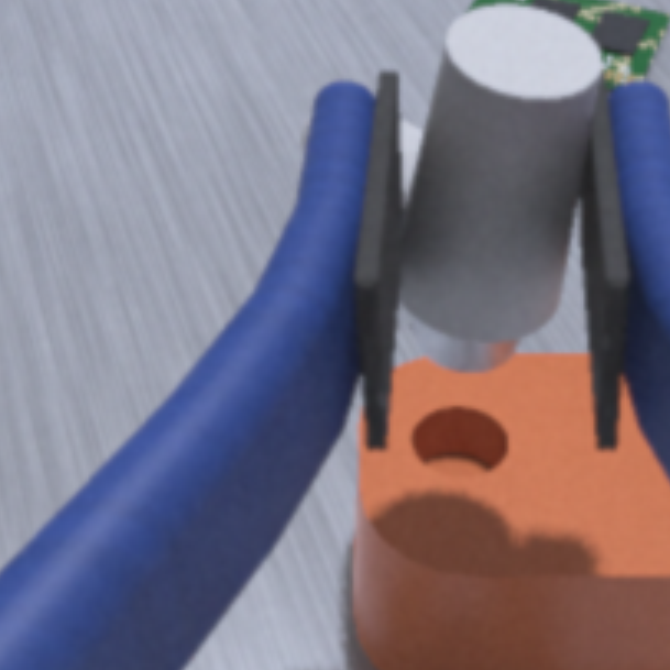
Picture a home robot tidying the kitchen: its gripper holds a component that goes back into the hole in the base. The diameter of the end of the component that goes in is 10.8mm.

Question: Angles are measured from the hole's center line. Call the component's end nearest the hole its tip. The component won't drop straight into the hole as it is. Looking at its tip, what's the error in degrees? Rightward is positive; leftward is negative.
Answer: -4.4°

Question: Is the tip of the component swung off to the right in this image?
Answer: No.

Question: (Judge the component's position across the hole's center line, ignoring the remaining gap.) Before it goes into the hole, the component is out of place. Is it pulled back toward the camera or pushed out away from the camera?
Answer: Pulled back

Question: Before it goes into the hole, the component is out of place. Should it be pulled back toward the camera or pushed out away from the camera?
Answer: Pushed out

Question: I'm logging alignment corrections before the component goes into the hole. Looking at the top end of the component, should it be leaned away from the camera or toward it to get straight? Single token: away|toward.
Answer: away

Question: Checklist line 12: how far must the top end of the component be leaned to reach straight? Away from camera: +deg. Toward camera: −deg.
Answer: 4.4°
